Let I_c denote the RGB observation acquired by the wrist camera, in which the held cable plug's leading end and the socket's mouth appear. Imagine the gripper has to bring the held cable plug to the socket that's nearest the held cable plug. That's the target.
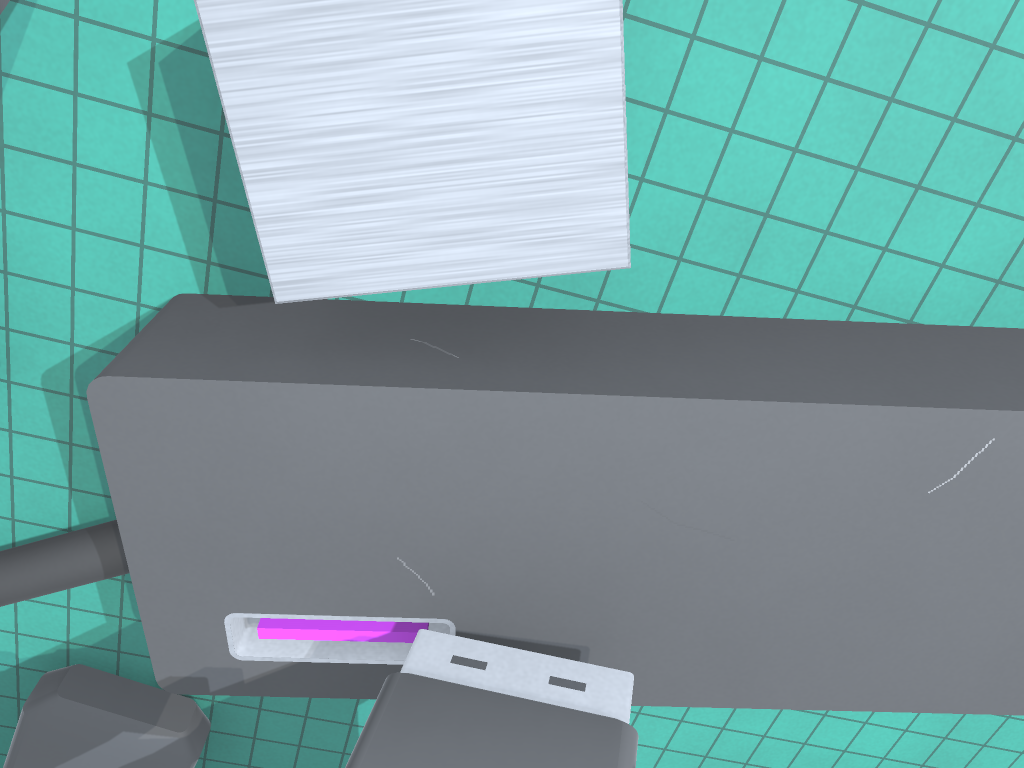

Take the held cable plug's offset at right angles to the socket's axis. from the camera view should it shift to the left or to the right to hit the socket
to the left

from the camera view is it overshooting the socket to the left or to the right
to the right

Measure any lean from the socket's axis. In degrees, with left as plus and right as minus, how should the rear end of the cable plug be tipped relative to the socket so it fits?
-13°

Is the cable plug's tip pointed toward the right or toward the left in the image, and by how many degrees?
Toward the right, 13°
